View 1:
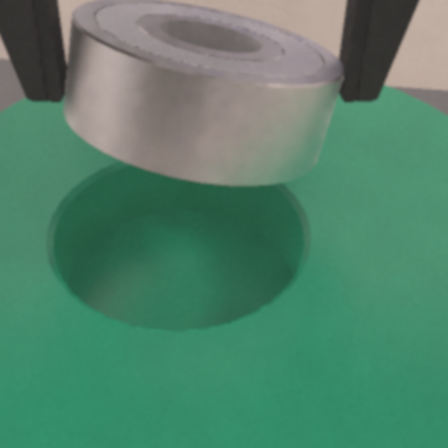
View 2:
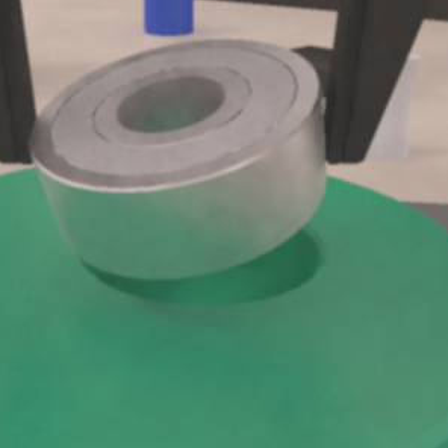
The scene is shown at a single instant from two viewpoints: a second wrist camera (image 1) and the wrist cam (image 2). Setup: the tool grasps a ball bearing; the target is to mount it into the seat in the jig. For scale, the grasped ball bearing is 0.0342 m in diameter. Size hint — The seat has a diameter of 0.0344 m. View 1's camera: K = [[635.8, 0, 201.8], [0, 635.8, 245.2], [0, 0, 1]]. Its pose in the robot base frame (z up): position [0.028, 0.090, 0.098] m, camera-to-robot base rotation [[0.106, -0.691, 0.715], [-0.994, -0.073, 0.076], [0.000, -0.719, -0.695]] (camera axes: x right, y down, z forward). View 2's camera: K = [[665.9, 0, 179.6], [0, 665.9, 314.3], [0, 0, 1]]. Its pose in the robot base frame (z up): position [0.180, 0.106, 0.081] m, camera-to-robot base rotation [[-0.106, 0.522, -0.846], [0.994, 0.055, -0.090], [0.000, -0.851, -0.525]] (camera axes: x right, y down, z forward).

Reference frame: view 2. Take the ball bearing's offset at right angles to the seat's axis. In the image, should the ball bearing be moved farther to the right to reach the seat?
Yes
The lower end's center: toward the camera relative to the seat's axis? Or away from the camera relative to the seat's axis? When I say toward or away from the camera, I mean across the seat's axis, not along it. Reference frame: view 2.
toward
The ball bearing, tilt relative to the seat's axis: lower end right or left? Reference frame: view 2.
right
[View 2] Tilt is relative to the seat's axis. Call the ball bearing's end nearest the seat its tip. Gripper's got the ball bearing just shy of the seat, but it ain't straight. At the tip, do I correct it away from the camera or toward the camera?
Toward
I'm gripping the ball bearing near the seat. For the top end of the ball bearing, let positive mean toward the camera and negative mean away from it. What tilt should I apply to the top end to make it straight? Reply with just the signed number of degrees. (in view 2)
-12.7
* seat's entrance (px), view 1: (179, 227)
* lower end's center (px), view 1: (193, 125)
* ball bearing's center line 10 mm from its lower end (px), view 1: (208, 50)
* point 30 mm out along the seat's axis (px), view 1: (171, 15)
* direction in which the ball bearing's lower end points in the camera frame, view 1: [-0.19, 0.84, 0.51]
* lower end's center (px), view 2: (189, 189)
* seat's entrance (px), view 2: (201, 242)
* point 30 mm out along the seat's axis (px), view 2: (205, 21)
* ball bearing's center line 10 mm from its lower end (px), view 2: (173, 118)
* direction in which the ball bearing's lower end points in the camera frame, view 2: [0.19, 0.70, 0.68]
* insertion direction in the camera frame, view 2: [0.00, 0.85, 0.52]
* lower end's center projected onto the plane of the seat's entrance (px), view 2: (188, 268)
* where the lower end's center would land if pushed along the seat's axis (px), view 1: (194, 190)
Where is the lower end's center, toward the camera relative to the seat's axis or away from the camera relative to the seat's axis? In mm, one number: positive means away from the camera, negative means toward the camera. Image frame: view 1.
7.9
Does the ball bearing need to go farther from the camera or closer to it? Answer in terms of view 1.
Closer to the camera, by 7.9 mm.
